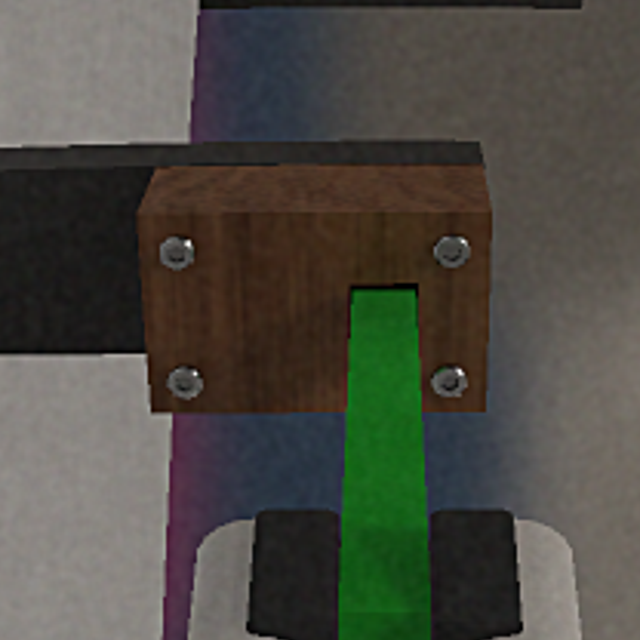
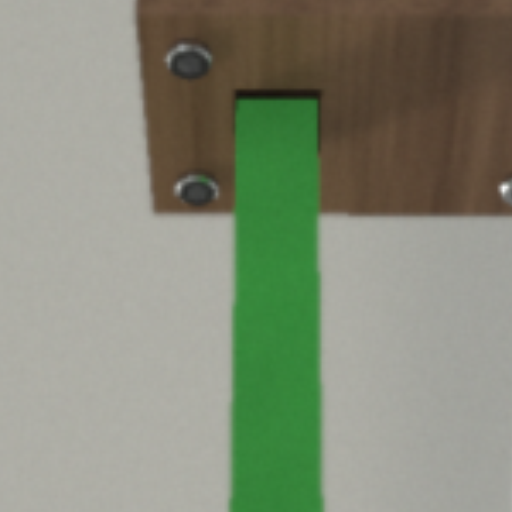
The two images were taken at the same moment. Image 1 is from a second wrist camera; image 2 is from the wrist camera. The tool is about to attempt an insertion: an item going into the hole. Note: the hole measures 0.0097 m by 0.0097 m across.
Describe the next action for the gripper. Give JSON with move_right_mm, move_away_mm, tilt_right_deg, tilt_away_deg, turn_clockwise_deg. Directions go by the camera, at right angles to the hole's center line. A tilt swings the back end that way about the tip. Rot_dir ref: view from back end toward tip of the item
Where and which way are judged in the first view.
{"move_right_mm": -0.1, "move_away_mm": -0.1, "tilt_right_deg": 0, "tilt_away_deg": 0, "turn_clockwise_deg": 0}
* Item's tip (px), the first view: (384, 319)
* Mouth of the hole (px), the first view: (383, 315)
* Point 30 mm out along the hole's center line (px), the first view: (384, 412)
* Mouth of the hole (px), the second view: (277, 121)
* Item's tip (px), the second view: (276, 128)
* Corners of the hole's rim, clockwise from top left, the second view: (233, 89), (321, 89), (320, 152), (235, 152)
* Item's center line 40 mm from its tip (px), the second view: (276, 424)
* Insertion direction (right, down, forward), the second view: [0.00, -0.86, 0.51]
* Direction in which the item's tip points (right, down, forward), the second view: [0.00, -0.86, 0.51]
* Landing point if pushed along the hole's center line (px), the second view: (277, 120)
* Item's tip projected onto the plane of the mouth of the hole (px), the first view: (384, 316)
